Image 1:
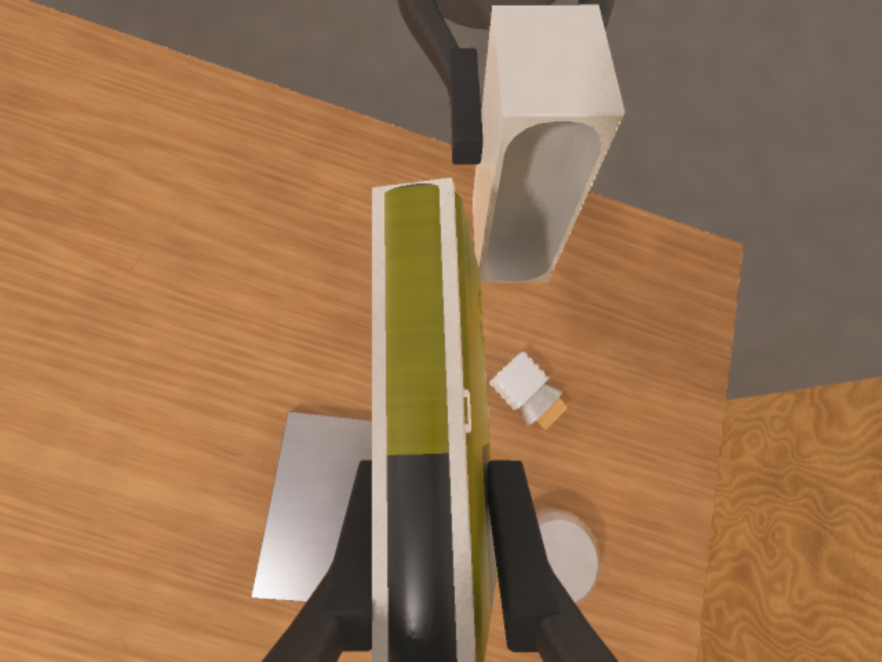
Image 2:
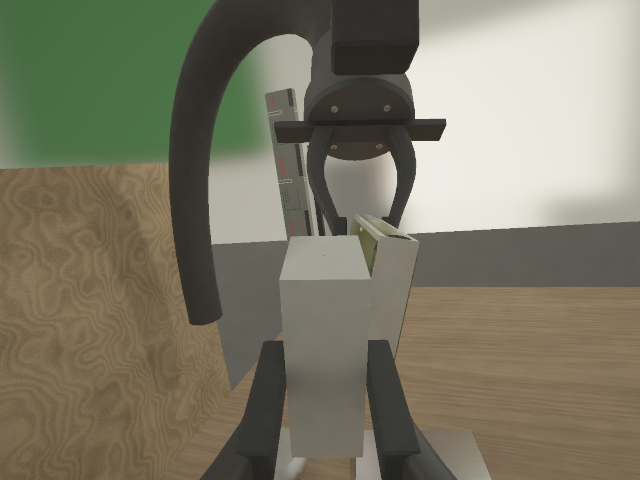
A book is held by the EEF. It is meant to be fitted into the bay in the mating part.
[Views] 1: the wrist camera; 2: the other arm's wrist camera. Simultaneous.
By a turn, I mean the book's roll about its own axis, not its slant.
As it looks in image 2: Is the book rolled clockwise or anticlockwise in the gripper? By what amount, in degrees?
Clockwise, 10 deg
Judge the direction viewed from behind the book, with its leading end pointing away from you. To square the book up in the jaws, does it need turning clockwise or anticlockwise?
Clockwise
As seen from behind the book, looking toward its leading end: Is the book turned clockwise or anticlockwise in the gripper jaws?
Anticlockwise
